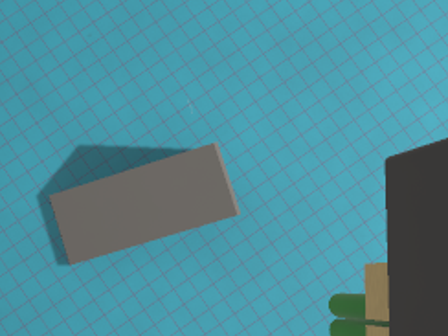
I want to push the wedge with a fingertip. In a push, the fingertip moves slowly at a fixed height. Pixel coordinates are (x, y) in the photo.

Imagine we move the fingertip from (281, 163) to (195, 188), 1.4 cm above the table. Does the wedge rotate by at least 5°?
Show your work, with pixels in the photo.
In the photo, it goes mostly left.
The center of mass is at (162, 199).
The push's line passes through the center of mass.
Pushing left, through the center of mass, slides it with almost no turn.
Answer: No.
